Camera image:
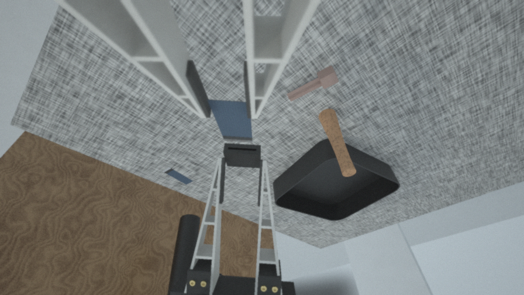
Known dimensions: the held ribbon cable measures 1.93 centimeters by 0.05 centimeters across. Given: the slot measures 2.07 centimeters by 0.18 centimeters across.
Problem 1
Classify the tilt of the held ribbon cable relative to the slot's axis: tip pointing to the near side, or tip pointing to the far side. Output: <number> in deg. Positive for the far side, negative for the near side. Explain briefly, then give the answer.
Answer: If it were straight, the held ribbon cable would be seen about 31° from end-on
It's seen about 19° from end-on
Its back end leans 31 - 19 = 12° to the near side, so its tip points to the far side
Answer: 12
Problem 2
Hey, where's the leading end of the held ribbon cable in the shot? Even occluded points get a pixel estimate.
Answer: (238, 141)
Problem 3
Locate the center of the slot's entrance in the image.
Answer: (242, 148)
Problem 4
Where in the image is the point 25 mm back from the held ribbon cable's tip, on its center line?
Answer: (235, 127)
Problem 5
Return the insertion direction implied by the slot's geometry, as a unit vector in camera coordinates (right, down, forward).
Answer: [0.00, 0.49, 0.87]
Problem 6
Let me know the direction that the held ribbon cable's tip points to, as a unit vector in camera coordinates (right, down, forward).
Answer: [-0.02, 0.30, 0.96]
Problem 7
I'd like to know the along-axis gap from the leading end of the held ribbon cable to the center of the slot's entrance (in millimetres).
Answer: 11.6
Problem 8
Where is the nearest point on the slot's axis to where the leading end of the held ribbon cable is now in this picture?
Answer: (240, 140)
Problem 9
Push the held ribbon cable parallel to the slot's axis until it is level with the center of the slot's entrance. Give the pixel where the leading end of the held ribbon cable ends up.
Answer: (239, 149)
